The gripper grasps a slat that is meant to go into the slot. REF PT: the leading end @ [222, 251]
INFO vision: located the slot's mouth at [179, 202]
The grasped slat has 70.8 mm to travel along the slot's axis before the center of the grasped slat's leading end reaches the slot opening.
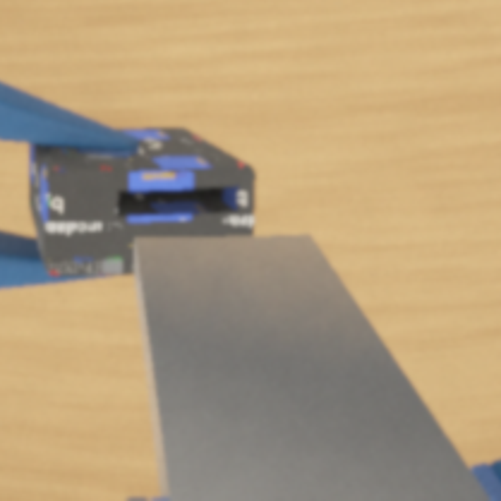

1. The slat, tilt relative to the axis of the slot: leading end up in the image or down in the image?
up
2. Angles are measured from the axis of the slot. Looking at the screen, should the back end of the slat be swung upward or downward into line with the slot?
upward
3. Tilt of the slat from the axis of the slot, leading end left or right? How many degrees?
8° right
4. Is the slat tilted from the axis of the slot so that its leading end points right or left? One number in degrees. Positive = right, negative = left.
8
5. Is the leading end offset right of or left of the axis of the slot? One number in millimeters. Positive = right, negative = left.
-9.5
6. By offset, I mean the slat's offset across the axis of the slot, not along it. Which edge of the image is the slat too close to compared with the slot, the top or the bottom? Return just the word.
top
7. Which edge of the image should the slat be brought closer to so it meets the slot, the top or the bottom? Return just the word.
bottom
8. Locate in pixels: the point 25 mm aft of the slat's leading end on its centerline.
[247, 315]
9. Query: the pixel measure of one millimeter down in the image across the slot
3.6
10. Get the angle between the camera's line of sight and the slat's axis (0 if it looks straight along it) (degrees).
26
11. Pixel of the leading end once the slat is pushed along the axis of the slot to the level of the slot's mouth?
[145, 175]
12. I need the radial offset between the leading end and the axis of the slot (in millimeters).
12.4
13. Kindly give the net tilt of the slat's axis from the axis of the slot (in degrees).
10
